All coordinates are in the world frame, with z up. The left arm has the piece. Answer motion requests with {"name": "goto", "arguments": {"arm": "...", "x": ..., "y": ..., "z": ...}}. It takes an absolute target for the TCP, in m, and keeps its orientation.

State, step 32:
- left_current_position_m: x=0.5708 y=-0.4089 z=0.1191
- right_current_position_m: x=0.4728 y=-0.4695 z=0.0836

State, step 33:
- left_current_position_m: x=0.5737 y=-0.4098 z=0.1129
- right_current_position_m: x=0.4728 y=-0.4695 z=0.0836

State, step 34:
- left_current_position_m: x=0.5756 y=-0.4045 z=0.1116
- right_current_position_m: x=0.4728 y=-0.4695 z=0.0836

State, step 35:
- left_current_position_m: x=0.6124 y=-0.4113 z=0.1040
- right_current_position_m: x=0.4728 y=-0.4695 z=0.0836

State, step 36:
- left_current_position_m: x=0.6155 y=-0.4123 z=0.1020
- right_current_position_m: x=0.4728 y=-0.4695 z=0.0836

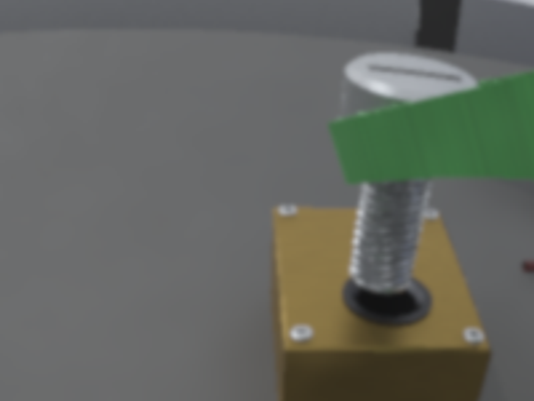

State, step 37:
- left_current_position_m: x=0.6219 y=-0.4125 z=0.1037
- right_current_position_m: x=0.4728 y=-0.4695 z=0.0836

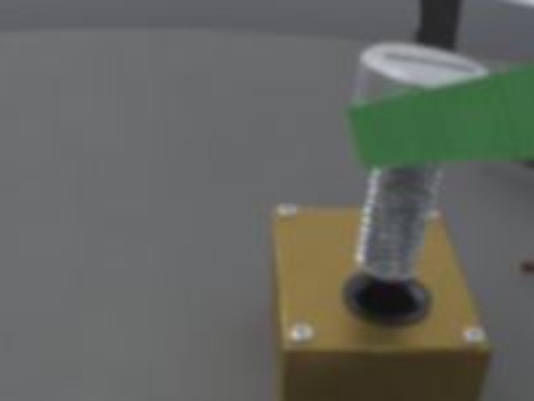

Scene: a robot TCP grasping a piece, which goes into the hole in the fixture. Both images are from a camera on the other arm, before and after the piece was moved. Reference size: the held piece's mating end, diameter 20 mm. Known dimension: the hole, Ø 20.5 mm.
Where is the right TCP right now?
x=0.4728 y=-0.4695 z=0.0836
